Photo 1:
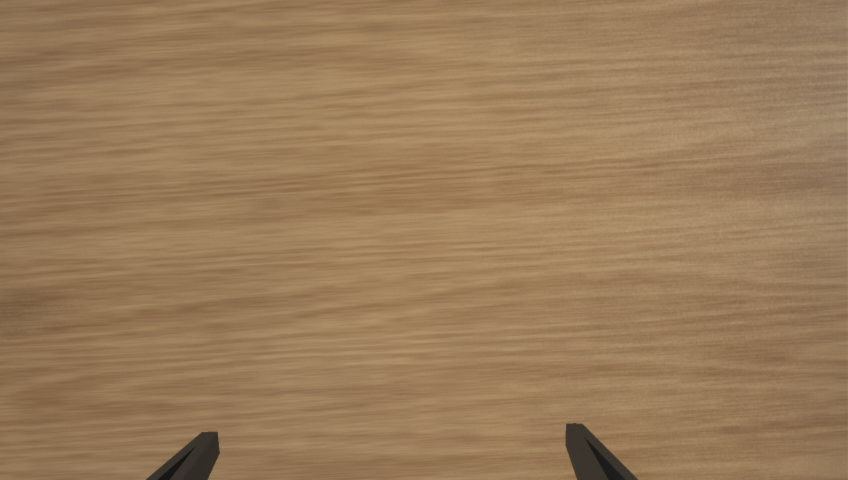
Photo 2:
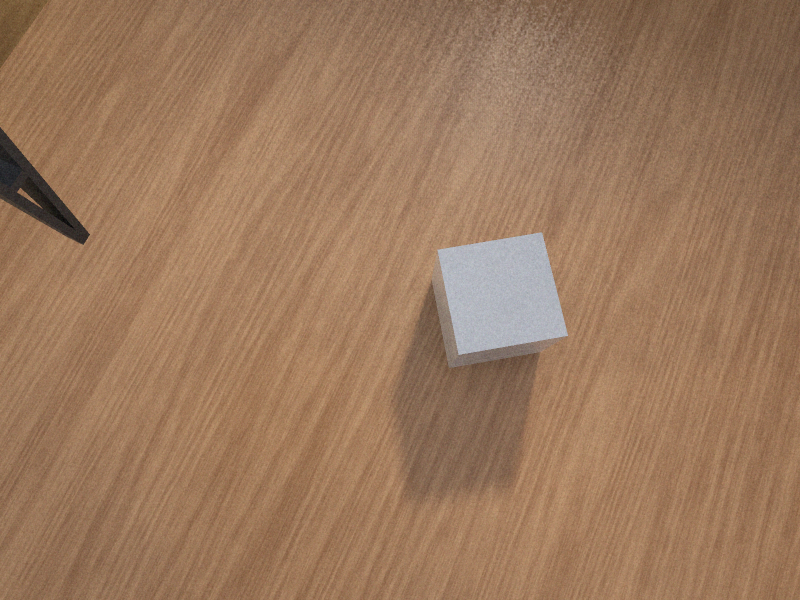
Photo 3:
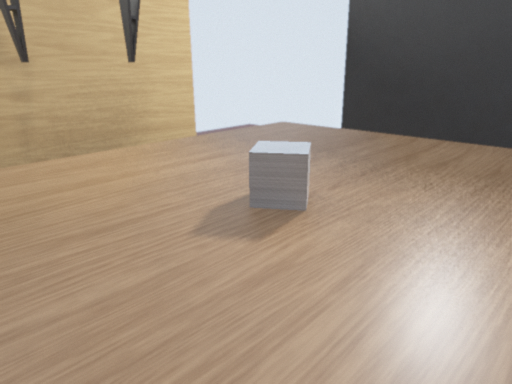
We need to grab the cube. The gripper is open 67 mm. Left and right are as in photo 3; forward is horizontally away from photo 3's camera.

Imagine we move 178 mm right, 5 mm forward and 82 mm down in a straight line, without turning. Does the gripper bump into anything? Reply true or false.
true
